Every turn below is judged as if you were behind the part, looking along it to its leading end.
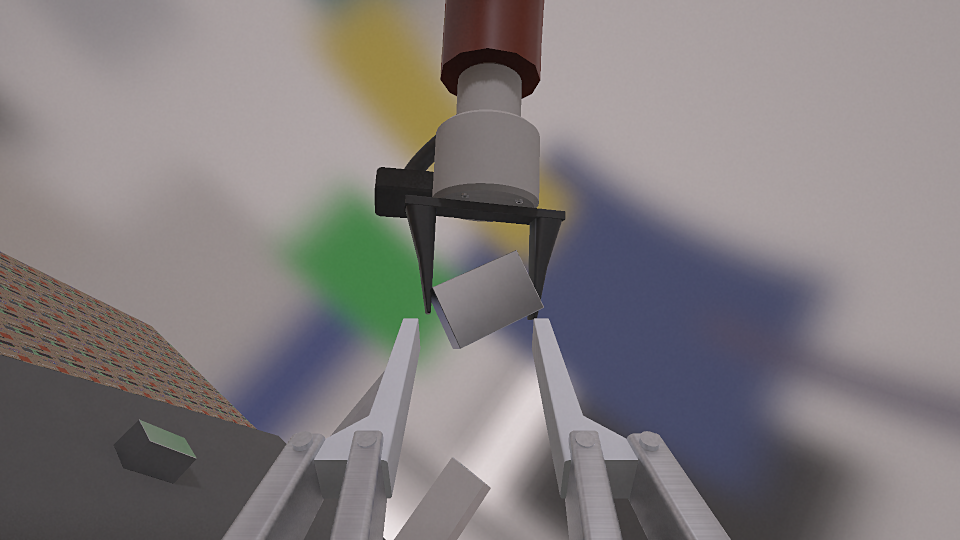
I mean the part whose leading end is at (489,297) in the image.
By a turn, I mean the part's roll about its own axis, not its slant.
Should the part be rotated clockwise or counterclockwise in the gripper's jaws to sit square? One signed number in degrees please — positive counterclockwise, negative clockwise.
27.9
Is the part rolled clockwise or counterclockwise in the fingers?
Clockwise
